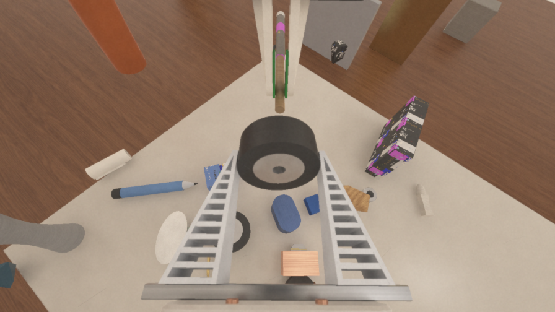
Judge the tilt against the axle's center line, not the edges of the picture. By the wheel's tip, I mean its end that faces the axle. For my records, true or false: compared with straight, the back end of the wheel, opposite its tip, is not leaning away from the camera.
True

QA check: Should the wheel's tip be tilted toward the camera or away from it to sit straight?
The tip should be tilted 8° toward the camera.

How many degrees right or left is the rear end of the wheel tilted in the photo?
2° right.

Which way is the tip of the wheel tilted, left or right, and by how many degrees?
Left, 2 degrees
